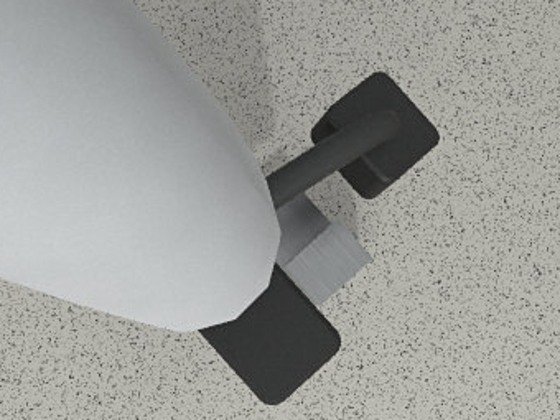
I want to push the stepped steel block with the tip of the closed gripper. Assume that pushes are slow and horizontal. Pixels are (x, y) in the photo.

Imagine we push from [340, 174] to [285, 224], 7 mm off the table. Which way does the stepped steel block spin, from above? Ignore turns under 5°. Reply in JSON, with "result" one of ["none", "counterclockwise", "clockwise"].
{"result": "counterclockwise"}
